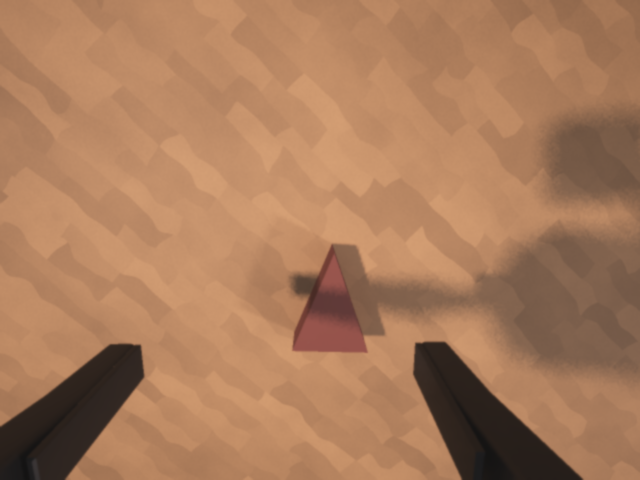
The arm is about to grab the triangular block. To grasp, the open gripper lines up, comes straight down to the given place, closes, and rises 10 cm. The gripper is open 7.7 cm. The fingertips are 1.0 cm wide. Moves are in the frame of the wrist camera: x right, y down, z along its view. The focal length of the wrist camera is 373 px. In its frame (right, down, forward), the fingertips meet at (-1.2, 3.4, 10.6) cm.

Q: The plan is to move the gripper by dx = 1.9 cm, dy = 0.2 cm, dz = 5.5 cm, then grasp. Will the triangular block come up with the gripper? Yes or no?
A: No

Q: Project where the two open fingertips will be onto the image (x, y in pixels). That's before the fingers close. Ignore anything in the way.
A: (247, 323) and (425, 322)

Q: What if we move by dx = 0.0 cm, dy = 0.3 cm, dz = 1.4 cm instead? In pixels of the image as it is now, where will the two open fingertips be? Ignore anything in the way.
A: (164, 355) and (402, 353)

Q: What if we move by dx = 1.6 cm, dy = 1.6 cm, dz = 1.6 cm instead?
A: (215, 394) and (450, 391)

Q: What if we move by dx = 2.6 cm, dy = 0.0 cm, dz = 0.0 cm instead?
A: (236, 360) and (505, 358)

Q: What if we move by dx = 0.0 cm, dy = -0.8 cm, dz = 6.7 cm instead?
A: (212, 296) and (377, 296)
